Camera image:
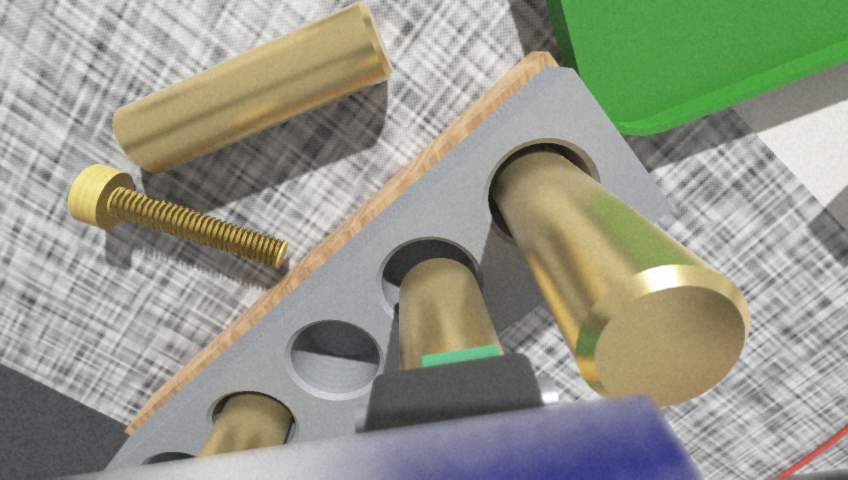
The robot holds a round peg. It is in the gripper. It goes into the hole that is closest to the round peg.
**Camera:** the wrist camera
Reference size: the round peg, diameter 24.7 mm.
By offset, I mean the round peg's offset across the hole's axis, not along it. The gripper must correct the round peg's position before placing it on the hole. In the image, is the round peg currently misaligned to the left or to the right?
To the right
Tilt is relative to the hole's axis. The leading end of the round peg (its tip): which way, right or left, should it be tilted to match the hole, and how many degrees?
Right, 3°
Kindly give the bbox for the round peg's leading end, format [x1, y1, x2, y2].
[405, 261, 471, 320]
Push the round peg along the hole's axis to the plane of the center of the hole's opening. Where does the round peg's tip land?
(438, 290)
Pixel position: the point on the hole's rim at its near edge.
(427, 241)
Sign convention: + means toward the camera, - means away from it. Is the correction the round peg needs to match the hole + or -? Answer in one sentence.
The correction is +.
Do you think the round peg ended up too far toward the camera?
No
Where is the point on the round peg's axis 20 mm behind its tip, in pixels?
(444, 326)
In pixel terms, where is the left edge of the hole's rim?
(381, 288)
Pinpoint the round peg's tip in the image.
(438, 291)
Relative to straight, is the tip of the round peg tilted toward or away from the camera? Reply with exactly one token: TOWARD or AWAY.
AWAY
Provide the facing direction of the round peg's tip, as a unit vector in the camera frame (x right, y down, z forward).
[-0.06, -0.35, 0.93]
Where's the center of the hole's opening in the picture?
(429, 286)
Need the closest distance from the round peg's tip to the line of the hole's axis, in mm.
3.1
